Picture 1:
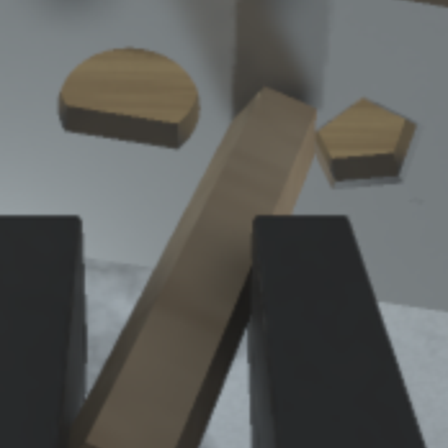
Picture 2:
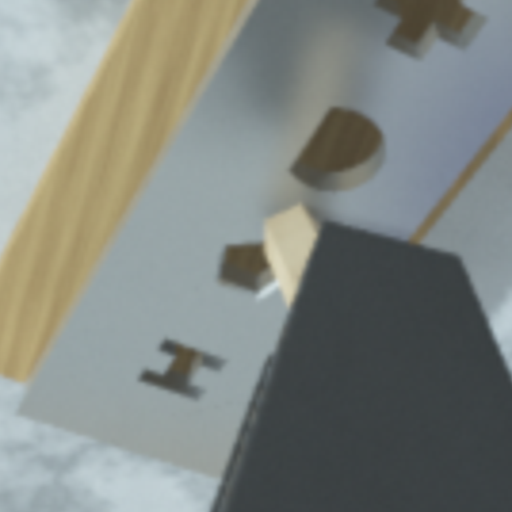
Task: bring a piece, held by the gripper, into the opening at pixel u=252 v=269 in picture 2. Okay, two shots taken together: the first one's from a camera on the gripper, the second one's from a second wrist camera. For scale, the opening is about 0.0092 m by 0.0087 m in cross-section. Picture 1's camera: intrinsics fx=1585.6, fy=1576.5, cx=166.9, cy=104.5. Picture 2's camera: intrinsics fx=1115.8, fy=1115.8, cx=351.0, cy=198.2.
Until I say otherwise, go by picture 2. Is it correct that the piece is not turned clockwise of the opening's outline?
Yes
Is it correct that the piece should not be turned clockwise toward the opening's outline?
No
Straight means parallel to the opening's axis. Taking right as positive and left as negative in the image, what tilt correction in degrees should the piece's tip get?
12.3°
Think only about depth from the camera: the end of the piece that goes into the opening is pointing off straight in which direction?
Away from the camera
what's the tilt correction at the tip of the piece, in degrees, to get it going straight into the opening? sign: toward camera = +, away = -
+12.6°
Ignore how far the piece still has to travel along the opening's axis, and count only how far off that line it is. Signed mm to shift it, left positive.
4.8 mm
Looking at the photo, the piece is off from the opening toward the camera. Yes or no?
Yes
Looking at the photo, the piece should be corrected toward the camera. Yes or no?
No
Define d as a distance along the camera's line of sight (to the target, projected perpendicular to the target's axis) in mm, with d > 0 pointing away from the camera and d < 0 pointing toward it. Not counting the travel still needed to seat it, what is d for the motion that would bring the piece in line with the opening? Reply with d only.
7.0
